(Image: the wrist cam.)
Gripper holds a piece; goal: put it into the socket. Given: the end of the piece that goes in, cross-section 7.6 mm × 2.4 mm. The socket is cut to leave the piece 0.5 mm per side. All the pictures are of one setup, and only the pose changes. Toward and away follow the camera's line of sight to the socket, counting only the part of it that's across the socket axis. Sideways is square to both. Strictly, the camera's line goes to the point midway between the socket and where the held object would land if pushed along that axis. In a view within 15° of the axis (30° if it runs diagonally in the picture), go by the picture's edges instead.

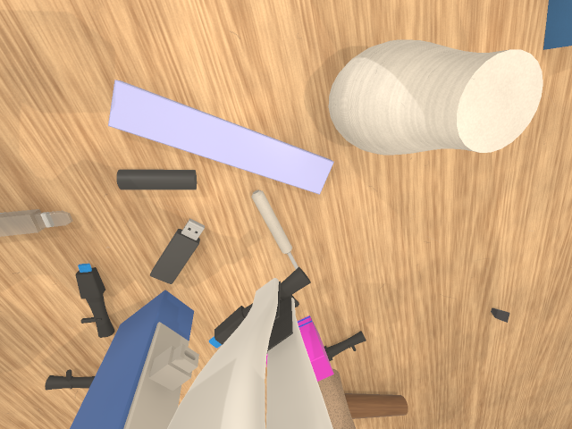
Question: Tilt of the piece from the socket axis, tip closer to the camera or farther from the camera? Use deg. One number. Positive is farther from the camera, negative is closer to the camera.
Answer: -3.9
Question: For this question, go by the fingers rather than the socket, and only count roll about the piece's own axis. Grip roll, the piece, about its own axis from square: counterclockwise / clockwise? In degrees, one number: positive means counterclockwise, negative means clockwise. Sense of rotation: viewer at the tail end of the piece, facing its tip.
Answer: 17.8
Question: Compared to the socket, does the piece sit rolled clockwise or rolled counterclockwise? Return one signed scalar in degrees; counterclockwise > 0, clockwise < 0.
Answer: -0.1
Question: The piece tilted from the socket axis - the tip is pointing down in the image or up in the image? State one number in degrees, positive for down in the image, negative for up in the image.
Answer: 1.2
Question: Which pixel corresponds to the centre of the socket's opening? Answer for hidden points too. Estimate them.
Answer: (190, 355)
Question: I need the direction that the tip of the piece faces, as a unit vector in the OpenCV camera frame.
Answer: [-0.79, 0.61, 0.03]

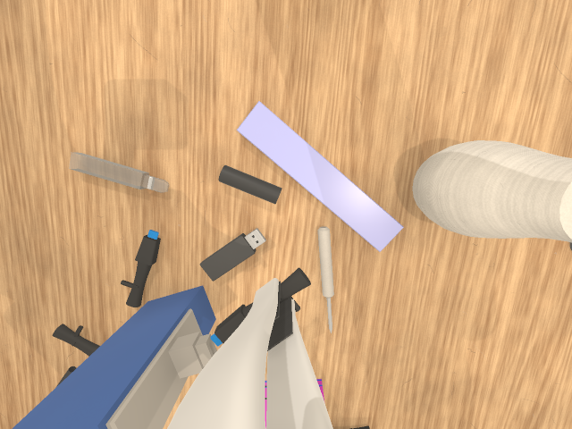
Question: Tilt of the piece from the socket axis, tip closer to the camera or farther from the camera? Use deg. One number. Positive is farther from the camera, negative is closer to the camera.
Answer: 9.5
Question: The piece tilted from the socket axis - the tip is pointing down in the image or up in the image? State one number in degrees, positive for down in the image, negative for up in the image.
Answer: 17.9
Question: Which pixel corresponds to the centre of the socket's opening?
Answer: (212, 348)
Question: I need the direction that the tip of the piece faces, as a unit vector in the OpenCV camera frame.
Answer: [-0.79, 0.60, 0.10]

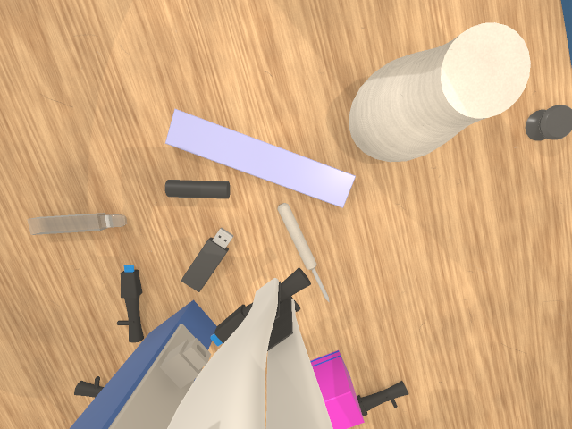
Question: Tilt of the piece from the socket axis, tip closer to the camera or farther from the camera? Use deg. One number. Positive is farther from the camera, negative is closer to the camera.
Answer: 0.0
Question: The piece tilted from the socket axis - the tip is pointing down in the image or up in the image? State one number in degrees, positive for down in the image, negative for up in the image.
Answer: 0.0
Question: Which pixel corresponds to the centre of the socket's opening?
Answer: (201, 350)
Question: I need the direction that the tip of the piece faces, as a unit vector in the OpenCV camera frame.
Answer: [-0.79, 0.60, 0.10]

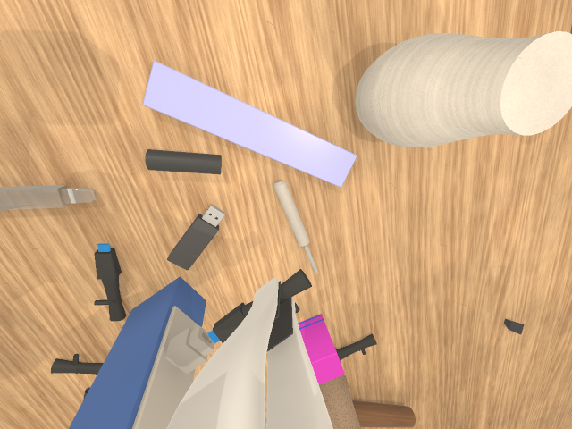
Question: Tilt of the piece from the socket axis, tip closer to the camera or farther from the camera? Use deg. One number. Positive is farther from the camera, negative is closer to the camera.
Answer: 0.6
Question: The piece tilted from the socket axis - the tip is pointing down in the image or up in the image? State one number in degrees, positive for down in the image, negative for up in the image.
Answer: -0.6
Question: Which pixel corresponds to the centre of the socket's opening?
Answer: (207, 338)
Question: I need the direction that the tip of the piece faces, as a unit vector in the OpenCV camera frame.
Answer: [-0.83, 0.56, 0.09]

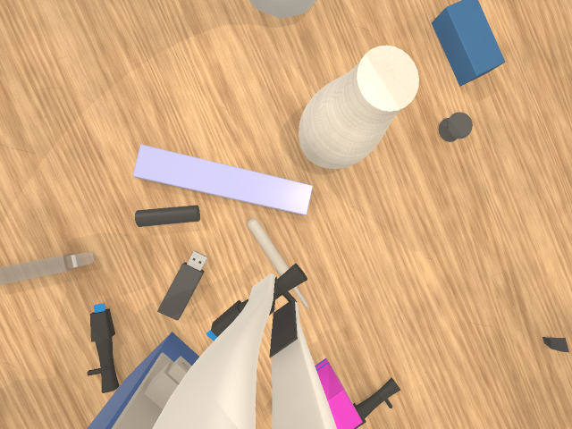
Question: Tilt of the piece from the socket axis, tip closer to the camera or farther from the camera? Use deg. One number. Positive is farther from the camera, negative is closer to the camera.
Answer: 10.5
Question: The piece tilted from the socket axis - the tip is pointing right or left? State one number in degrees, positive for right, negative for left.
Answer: -9.5
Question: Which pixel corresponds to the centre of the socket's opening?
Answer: (187, 367)
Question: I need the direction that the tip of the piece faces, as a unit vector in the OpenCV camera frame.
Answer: [-0.79, 0.60, 0.10]

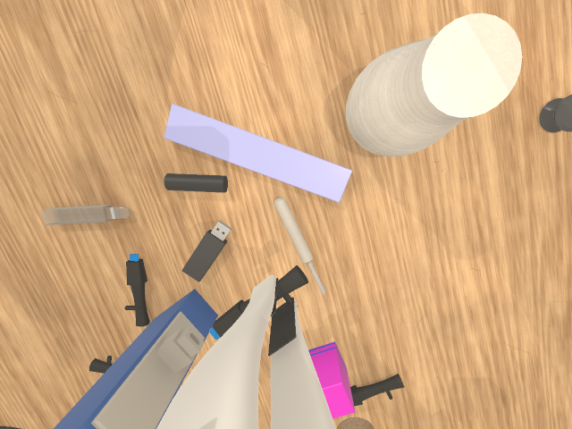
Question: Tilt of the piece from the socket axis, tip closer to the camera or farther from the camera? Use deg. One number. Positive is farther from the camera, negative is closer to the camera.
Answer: -0.7
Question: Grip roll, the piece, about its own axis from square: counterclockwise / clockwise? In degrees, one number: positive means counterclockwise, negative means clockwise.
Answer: -3.4
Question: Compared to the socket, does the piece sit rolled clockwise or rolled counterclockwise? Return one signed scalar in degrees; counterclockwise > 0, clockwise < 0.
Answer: -3.4
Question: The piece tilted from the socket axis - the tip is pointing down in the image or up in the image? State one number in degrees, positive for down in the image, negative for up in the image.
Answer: 0.0
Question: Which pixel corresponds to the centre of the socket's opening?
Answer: (194, 338)
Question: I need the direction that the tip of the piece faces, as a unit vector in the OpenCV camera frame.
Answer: [-0.79, 0.58, 0.17]

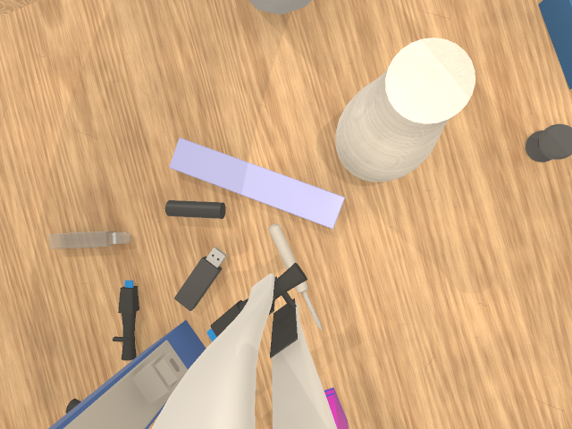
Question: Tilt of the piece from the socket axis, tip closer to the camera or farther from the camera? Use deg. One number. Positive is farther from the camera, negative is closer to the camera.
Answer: 0.0
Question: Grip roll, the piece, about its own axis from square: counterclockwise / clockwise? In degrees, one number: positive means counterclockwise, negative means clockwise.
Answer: -16.8
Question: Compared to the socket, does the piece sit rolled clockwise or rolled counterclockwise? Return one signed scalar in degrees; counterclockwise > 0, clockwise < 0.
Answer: -5.9
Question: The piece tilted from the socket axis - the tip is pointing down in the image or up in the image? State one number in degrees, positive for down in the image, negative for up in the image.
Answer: 0.0
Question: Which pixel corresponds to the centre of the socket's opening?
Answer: (174, 364)
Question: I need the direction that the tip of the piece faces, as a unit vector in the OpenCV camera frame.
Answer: [-0.79, 0.60, 0.10]

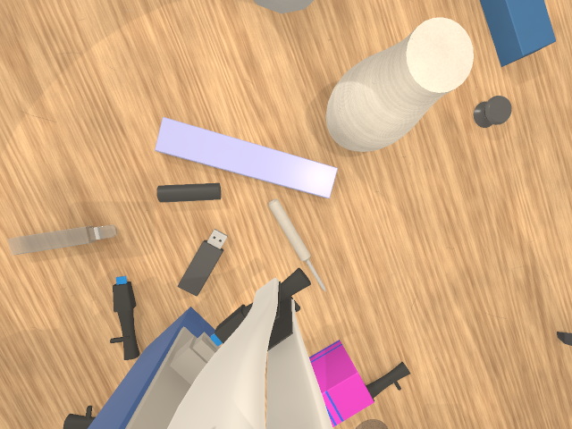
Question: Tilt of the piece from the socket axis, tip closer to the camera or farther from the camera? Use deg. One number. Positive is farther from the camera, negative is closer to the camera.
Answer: 6.5
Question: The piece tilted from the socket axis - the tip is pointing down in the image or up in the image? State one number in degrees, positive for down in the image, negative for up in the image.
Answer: -6.6
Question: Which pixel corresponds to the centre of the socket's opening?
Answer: (211, 343)
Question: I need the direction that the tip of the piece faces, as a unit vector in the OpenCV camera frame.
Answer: [-0.79, 0.60, 0.10]
